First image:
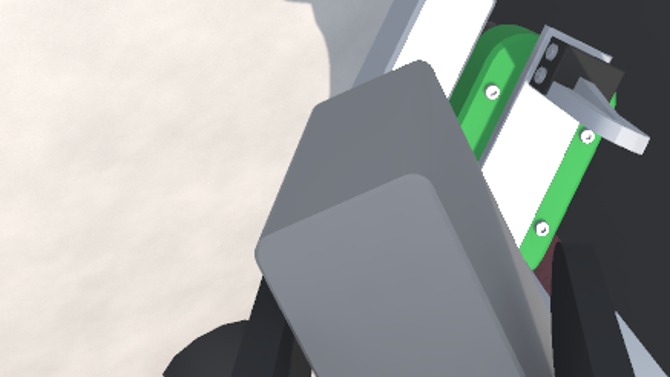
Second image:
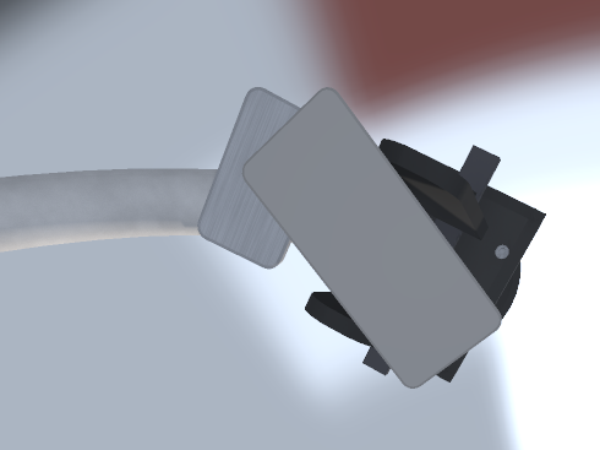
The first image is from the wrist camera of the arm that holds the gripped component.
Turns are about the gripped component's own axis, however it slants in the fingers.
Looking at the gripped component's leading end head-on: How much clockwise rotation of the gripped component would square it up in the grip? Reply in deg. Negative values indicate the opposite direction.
-25

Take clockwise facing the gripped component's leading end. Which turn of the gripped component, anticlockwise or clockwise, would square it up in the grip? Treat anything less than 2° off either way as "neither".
Anticlockwise

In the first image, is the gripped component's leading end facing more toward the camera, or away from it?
Away

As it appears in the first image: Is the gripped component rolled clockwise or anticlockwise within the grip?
Anticlockwise
